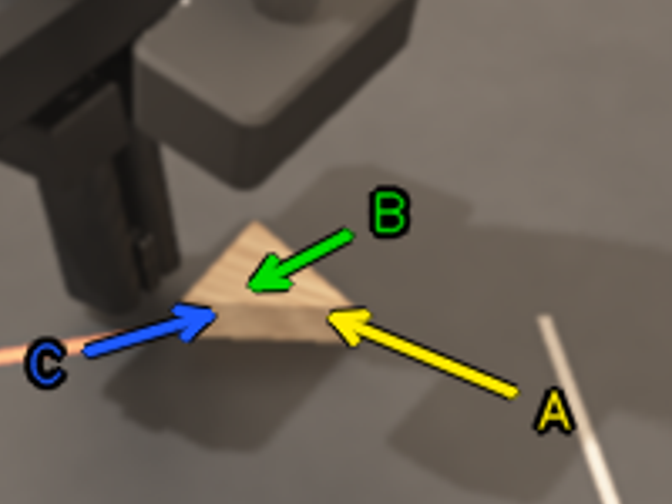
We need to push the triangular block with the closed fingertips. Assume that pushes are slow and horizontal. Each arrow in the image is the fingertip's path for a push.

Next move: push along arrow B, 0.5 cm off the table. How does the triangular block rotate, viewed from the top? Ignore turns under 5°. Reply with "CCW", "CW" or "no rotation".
CCW
